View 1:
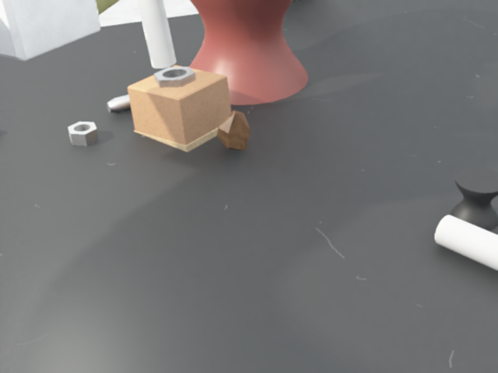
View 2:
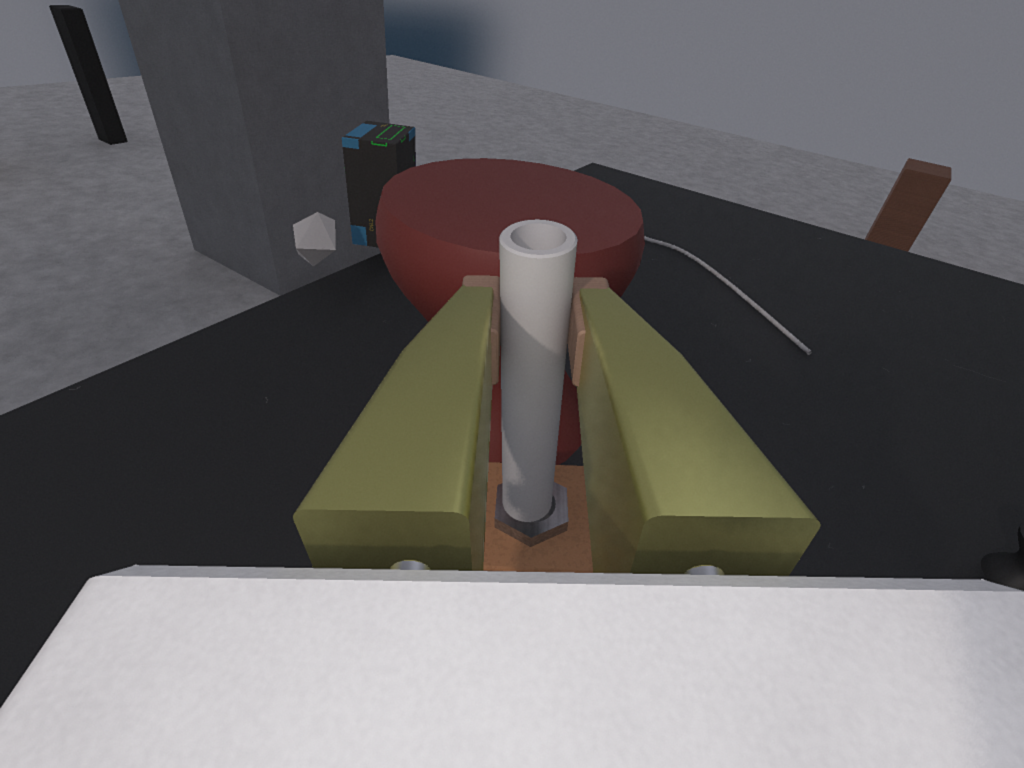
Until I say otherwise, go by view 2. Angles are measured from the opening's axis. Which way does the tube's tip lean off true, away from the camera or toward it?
Away
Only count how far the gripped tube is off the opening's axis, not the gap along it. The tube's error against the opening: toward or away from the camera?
Toward
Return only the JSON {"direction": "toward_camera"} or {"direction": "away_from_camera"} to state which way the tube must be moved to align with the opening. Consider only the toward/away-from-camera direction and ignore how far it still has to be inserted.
{"direction": "away_from_camera"}
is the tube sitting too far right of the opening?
no
